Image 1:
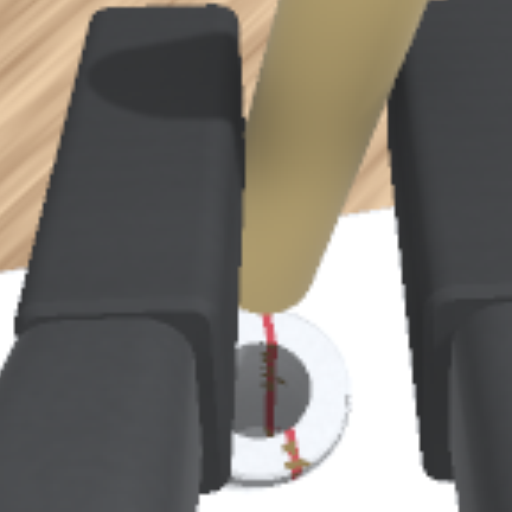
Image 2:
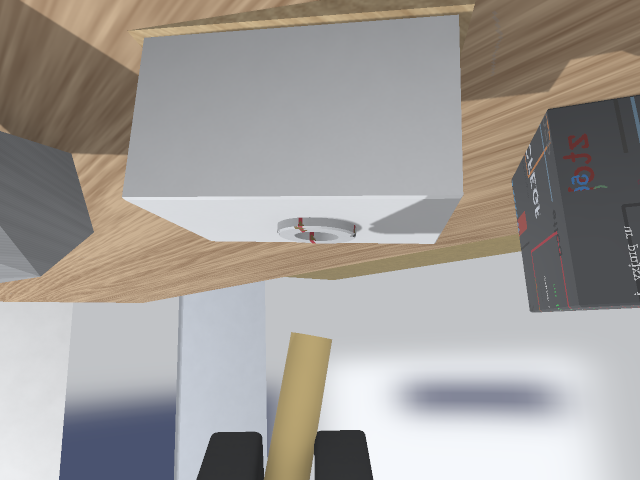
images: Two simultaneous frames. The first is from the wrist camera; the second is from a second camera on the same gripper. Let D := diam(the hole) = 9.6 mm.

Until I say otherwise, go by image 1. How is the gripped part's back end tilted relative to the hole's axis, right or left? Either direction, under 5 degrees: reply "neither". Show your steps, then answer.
Tip at (263, 264)
30 mm back along its center line: (324, 80)
If it were straight, that would be at (267, 57)
The difference has a component of 57.8 px right
At about 14.74 px/mm, that's 57.8 / 14.74 = 3.9 mm
Its back end leans asin(3.9 / 30) = 7° that way, so its tip points left
Final answer: Right

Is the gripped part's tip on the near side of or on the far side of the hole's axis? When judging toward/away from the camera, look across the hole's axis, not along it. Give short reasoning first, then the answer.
Image 1: tip at (263, 264), hole at (260, 389)
Image 2: tip at (311, 335), hole at (316, 236)
Let g be the gap along the axis, d the offset away from image 1's camera, and s the offset to the right in image 1
s ≈ 0.0 mm
In image 1 it looks 10.2 mm out along the axis: 0.39 g + 0.92 d = 10.2
In image 2 it looks 21.1 mm out along the axis: 0.98 g + 0.2 d = 21.1
Solving: g = 21.1 mm, d = 2.1 mm
Final answer: Far side

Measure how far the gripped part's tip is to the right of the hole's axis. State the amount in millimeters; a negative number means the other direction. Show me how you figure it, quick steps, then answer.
Tip at (263, 264), hole at (260, 389)
Gap along the axis ≈ 21.1 mm
Pushed straight in, it lands at (261, 368)
Its miss has a component of 0.4 px right
Scale that way ≈ 10.57 px/mm
Offset = 0.4 / 10.57 = 0.0 mm
Final answer: 0.0

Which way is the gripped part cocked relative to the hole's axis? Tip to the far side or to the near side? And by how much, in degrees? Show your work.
If it were straight, the gripped part would be seen about 28° from end-on
It's seen about 26° from end-on
Its back end leans 28 - 26 = 2° to the near side, so its tip points to the far side
Final answer: 2 degrees to the far side
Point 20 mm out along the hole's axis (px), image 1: (262, 293)
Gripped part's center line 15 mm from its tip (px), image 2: (298, 410)
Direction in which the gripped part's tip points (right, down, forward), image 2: [0.17, -0.95, 0.25]
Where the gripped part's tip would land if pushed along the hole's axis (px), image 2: (316, 238)

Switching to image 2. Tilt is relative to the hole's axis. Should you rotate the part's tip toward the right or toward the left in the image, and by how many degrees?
Toward the left, 7°

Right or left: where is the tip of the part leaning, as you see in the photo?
right
